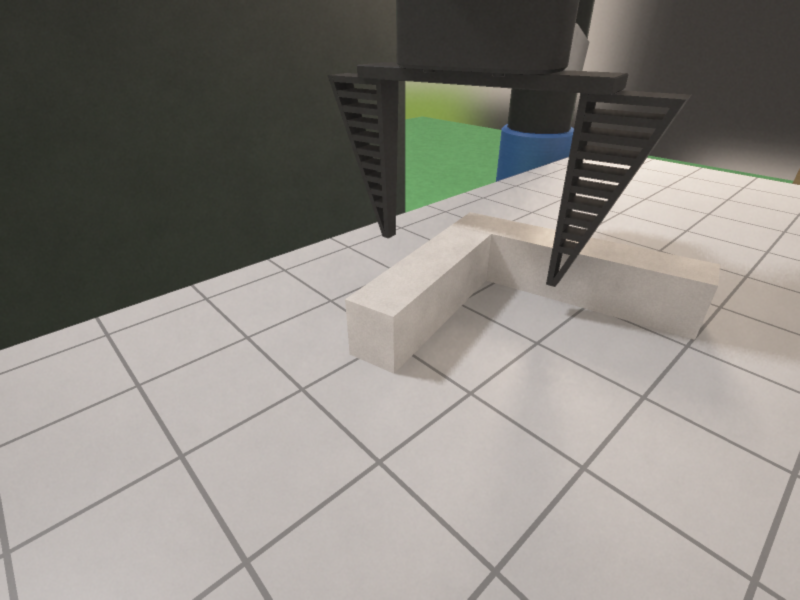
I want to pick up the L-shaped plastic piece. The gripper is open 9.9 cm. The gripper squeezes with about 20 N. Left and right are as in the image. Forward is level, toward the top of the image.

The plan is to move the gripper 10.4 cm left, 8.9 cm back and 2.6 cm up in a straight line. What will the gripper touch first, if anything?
Nothing
